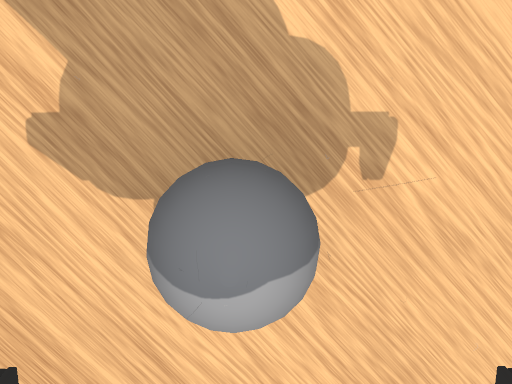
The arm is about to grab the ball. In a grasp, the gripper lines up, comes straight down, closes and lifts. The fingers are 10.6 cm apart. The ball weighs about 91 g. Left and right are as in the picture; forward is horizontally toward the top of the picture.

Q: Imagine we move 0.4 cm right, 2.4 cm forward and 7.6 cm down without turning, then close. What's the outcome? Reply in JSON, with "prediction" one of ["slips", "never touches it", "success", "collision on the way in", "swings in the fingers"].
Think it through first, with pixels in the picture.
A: Open fingertips: (119, 193) and (415, 193)
Their height above the table: 4.3 cm
Way in: clear.
The fingers overlap it by 1.7 cm from their tips.
They meet a corner or a slope.
That's too steep for friction to hold.
Answer: {"prediction": "slips"}

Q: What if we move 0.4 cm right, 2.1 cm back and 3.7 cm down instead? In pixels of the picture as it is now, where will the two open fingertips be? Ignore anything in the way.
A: (96, 367) and (444, 366)
